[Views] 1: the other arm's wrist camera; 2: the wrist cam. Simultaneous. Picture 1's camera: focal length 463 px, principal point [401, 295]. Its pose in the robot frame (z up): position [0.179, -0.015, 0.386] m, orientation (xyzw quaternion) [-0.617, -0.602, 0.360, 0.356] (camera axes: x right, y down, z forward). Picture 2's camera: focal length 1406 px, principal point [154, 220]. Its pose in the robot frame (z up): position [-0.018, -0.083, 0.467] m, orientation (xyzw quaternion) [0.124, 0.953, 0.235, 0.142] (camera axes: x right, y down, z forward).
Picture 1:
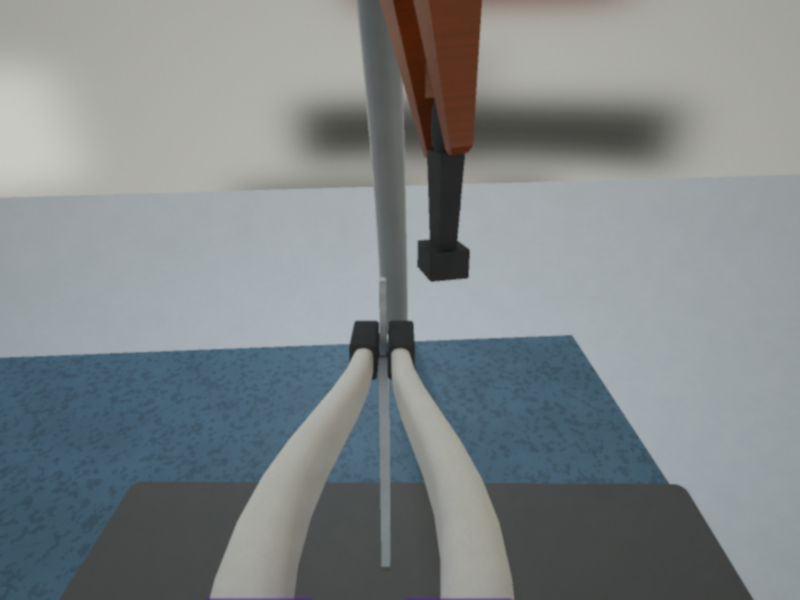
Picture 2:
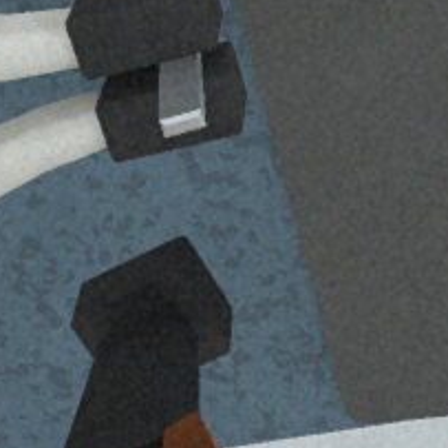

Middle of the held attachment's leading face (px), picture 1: [442, 272]
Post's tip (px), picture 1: [382, 278]
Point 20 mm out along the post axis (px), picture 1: [381, 221]
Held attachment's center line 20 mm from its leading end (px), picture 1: [443, 212]
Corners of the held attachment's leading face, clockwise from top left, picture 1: [416, 266], [452, 263], [469, 278], [430, 282]
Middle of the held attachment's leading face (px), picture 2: [156, 297]
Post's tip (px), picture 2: [182, 125]
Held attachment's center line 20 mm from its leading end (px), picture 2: [142, 386]
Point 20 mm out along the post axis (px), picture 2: [185, 196]
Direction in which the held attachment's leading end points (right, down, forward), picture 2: [0.09, -0.47, 0.88]
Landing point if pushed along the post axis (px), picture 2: [157, 279]
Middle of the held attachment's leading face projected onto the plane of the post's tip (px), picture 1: [441, 286]
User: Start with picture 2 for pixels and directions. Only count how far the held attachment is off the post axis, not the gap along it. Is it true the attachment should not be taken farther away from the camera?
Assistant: Yes
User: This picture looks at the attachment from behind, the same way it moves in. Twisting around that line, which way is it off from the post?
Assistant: Counterclockwise.
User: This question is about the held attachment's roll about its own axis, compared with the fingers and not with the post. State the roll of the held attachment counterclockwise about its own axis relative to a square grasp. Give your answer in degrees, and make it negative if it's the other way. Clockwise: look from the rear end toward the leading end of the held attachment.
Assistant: -1
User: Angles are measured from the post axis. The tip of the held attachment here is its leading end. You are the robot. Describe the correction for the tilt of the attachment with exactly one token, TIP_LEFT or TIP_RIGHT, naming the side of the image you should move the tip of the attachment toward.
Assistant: TIP_LEFT
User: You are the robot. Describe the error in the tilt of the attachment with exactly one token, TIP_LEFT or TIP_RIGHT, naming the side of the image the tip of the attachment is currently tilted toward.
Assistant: TIP_RIGHT
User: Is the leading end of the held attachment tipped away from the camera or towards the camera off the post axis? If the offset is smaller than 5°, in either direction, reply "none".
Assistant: none
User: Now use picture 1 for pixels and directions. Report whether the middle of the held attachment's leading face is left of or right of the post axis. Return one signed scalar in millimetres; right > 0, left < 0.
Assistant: 20.2
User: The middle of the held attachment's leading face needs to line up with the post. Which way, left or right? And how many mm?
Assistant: 20.2 mm left
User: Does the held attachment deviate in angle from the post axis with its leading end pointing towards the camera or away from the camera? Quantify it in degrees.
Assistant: 5° away
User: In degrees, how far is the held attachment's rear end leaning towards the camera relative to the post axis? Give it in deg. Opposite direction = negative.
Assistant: 5
